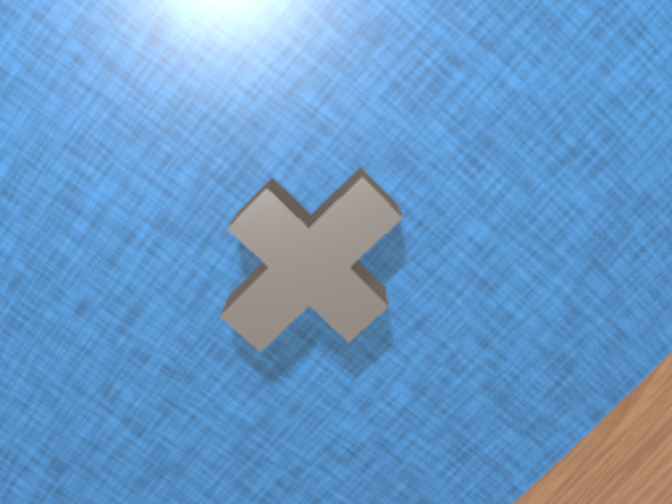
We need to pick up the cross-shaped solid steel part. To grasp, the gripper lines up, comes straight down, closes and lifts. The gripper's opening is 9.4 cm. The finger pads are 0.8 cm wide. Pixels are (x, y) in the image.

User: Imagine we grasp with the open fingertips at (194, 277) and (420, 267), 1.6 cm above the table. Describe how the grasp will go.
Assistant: It's held firmly, and lifts cleanly.
